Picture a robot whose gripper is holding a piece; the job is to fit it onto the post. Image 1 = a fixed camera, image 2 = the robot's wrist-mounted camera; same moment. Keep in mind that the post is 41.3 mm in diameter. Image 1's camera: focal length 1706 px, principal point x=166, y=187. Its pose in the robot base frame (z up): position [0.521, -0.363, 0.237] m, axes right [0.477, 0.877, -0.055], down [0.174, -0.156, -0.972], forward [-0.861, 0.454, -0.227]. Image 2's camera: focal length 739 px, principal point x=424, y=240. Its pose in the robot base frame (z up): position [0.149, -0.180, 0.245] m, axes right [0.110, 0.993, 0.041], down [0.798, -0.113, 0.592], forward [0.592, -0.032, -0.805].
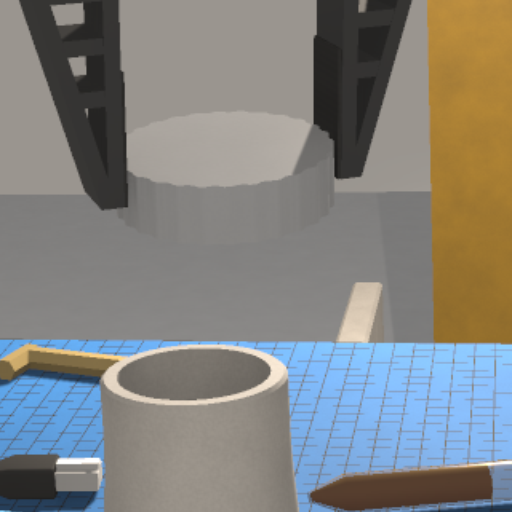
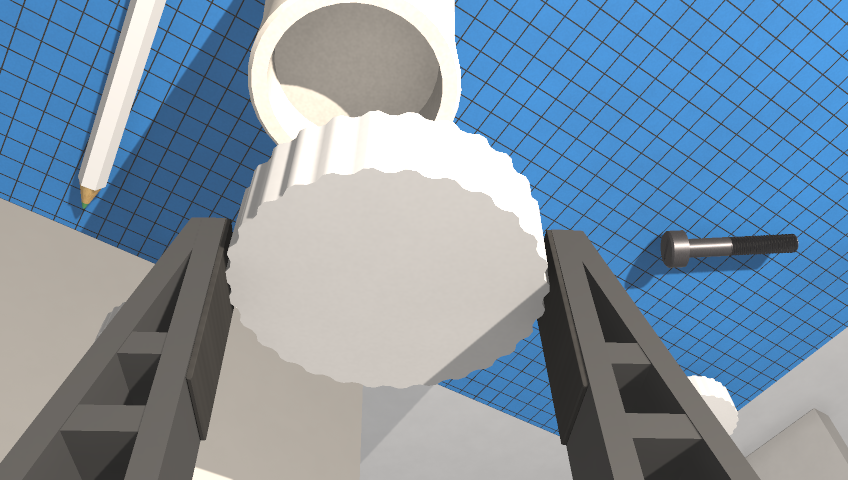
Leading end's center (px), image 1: x=224, y=201
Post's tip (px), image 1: x=193, y=373
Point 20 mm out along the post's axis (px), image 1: x=188, y=285
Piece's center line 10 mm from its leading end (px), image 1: x=222, y=157
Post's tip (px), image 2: x=355, y=89
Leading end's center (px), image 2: x=391, y=235
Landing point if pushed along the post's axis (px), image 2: x=390, y=119
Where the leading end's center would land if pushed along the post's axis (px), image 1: x=233, y=376
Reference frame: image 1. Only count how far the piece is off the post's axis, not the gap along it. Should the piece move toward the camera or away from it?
away
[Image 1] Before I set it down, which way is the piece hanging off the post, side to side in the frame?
Right
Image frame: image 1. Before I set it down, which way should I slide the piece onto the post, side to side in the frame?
Left
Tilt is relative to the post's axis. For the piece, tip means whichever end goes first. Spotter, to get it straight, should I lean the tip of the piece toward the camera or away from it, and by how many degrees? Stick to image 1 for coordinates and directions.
Toward the camera, 8°
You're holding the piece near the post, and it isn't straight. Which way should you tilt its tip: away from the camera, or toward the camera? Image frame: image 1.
toward
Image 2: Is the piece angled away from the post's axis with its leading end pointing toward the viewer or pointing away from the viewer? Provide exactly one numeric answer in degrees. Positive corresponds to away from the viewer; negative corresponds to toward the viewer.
-8
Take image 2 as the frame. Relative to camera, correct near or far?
Near
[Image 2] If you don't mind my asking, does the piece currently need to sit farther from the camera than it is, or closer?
closer
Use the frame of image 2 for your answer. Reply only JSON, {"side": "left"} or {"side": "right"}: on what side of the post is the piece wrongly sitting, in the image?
{"side": "right"}
